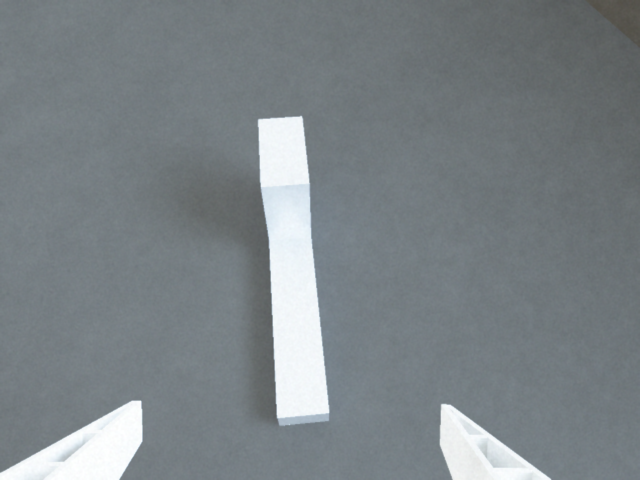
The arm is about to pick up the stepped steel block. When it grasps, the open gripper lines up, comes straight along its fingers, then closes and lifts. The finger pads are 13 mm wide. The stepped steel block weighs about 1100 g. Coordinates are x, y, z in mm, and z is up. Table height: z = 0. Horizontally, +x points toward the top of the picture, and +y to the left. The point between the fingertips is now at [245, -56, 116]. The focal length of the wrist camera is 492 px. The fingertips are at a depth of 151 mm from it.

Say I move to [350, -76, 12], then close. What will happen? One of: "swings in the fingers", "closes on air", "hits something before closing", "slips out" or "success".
slips out
